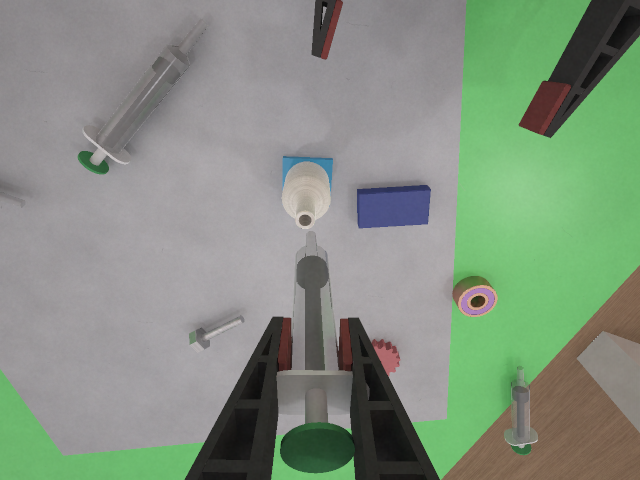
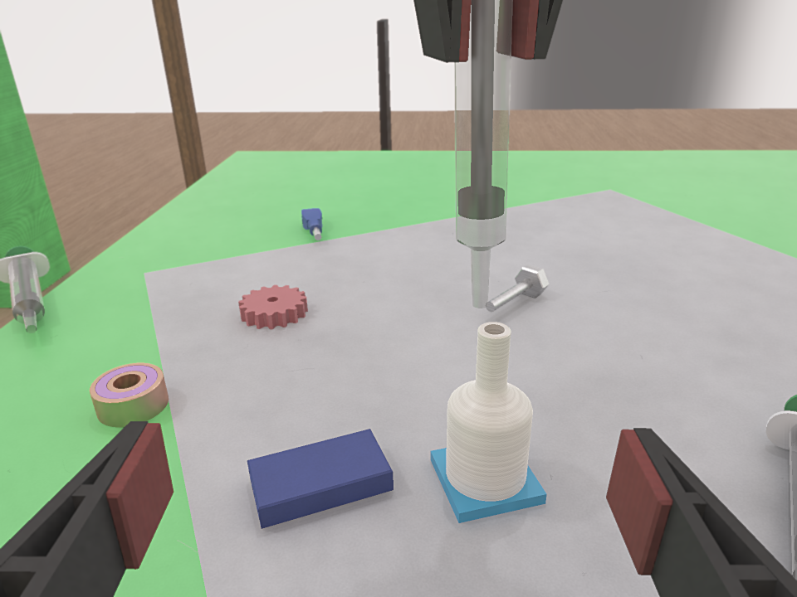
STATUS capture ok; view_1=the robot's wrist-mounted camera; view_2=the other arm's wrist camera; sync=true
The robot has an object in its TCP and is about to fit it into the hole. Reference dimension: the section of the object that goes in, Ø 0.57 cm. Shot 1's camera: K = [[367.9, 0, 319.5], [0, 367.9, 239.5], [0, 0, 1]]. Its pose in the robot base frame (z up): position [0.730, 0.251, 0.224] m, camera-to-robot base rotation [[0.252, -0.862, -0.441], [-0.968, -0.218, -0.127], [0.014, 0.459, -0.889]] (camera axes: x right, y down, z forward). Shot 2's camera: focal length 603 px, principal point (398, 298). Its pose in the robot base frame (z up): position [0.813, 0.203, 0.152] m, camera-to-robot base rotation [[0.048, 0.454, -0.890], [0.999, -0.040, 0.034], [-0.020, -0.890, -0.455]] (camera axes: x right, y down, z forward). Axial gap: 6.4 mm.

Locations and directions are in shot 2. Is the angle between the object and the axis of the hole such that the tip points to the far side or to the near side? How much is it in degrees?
Near side, 1°
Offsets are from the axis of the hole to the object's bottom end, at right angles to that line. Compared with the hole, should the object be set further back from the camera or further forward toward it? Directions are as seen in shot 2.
Further forward
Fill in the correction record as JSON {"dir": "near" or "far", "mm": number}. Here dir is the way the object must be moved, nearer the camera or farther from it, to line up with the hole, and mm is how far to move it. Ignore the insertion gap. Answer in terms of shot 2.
{"dir": "near", "mm": 3.1}
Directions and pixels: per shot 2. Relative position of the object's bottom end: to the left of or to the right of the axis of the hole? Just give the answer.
Left
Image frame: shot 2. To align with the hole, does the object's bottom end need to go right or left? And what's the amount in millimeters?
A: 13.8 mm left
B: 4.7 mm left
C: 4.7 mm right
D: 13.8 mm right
C
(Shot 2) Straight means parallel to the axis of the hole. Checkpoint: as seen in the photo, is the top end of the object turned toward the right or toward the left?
left
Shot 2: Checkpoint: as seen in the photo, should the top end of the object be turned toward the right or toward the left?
right
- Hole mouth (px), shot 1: (305, 220)
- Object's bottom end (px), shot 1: (310, 235)
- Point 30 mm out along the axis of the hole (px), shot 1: (303, 250)
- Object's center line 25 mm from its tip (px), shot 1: (311, 263)
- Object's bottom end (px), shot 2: (480, 304)
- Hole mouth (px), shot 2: (494, 329)
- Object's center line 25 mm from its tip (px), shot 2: (480, 226)
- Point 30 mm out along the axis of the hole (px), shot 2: (500, 235)
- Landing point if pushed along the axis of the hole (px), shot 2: (479, 323)
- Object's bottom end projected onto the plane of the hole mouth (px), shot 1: (311, 229)
